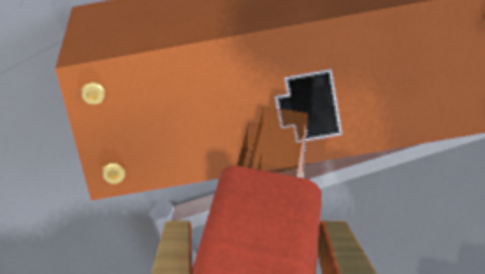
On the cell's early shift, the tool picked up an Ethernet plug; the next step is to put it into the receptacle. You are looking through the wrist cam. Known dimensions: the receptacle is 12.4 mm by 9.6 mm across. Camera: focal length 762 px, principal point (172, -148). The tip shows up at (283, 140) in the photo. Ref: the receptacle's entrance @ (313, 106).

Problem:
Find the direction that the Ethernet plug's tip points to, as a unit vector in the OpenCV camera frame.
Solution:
[0.26, -0.31, 0.91]

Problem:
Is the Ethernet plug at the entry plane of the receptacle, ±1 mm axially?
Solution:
no

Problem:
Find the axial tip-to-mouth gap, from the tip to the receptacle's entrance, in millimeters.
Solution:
15.1 mm

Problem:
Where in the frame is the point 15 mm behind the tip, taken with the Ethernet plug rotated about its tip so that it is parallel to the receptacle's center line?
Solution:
(299, 211)

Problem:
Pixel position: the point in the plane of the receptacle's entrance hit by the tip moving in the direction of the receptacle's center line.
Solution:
(271, 85)

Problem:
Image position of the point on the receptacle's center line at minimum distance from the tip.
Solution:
(331, 163)

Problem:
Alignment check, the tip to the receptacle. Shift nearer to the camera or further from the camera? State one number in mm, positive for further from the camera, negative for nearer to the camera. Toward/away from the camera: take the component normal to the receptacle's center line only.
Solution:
5.8

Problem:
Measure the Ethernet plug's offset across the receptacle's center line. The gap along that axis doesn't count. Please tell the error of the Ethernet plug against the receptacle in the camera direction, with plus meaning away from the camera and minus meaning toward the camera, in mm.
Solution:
-5.8 mm

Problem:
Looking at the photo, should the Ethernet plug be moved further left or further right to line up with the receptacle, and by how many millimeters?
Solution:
Further right, 6.1 mm

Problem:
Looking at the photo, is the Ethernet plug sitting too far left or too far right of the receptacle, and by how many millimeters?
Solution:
Too far left, 6.1 mm

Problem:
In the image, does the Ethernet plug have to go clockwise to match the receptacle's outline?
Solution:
No.

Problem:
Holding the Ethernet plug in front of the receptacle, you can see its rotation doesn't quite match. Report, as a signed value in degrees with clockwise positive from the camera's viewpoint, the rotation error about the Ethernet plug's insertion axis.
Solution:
+11 degrees

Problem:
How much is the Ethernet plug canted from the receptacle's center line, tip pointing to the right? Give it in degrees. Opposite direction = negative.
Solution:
16

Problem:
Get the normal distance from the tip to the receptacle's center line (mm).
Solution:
8.4 mm
